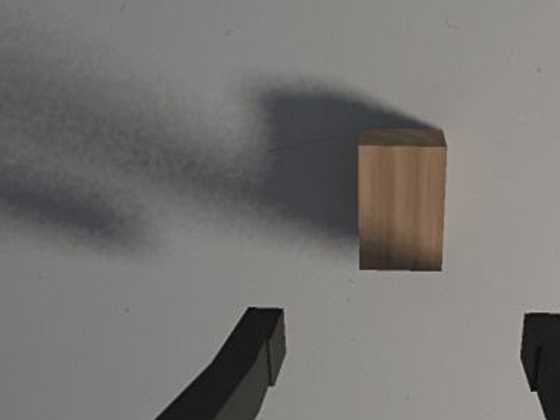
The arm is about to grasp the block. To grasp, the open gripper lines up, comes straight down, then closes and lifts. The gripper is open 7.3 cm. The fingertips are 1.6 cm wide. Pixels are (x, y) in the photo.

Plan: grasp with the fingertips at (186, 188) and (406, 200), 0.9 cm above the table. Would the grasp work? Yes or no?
No
